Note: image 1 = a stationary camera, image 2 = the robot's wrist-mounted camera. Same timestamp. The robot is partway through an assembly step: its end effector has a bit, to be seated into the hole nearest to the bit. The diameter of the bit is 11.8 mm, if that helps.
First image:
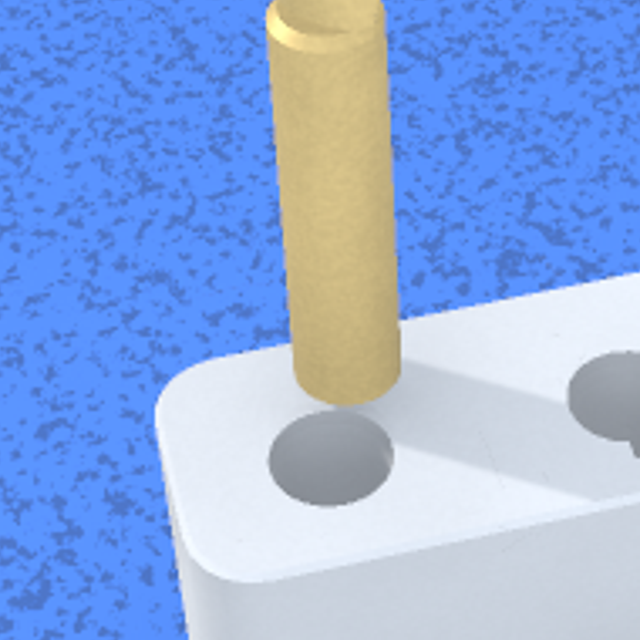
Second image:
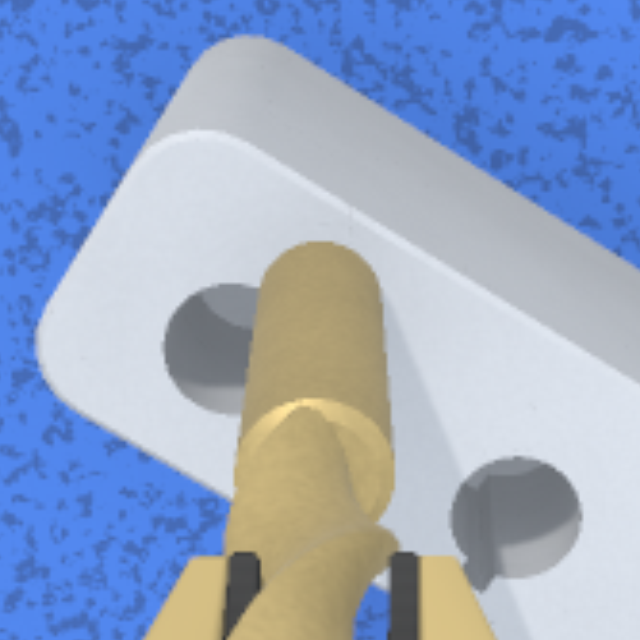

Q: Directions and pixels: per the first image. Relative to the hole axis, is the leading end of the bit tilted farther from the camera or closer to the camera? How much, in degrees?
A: 3° closer
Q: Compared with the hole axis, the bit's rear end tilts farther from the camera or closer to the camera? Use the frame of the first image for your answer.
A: Farther
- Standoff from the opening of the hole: 1.8 mm
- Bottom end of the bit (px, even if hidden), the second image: [320, 297]
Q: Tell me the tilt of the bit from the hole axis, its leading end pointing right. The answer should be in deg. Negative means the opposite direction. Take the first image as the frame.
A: -1
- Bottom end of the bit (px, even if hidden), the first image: [348, 374]
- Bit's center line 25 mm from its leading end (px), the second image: [318, 375]
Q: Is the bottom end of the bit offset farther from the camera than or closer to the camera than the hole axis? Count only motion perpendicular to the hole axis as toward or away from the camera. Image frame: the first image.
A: Farther
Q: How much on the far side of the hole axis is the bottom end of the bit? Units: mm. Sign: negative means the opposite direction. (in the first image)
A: 10.1
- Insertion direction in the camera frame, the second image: [-0.04, -0.30, 0.95]
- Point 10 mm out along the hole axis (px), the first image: [325, 395]
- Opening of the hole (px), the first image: [331, 457]
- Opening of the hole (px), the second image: [233, 350]
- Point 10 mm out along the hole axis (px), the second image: [223, 383]
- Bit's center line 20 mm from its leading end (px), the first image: [339, 239]
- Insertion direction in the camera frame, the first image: [0.05, 0.70, 0.71]
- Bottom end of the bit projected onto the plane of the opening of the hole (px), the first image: [349, 385]
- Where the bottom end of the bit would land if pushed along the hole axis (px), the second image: [321, 292]
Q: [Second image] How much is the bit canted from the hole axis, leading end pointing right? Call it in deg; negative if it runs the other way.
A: -2
